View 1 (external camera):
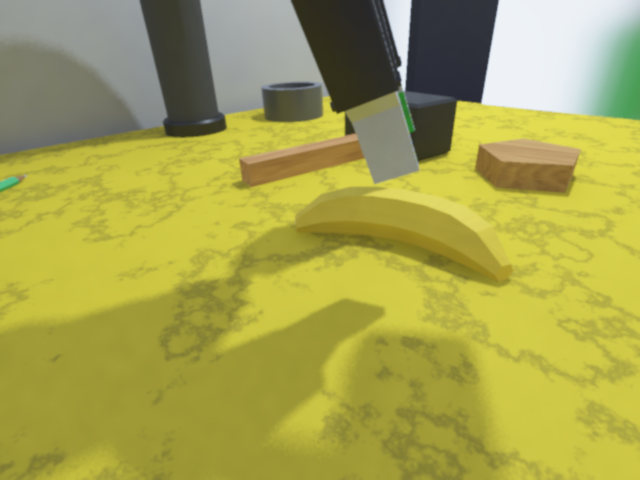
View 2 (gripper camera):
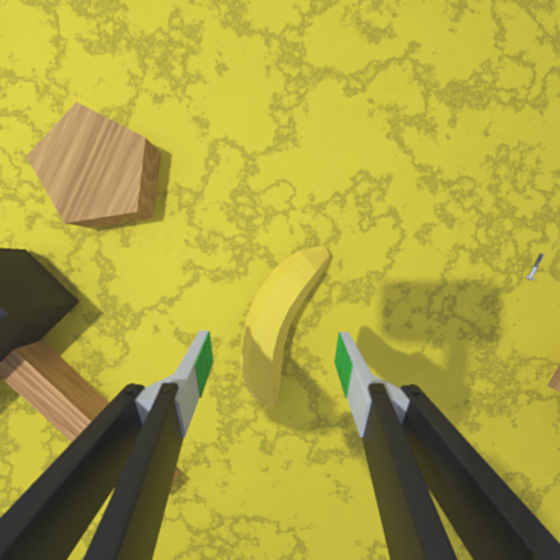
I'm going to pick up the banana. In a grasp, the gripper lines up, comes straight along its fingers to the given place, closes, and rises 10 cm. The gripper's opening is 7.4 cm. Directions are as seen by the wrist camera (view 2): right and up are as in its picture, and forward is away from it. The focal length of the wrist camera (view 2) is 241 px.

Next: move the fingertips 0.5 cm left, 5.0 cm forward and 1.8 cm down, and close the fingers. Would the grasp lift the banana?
Yes.

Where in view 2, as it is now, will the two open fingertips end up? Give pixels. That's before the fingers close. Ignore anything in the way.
(223, 352) and (315, 353)

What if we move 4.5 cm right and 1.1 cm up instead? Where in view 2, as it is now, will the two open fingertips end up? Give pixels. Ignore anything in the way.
(287, 327) and (410, 328)

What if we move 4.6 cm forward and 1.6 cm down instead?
(228, 350) and (322, 351)

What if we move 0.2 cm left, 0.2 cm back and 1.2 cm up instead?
(206, 327) and (332, 328)

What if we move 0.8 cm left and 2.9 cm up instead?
(198, 297) and (322, 298)
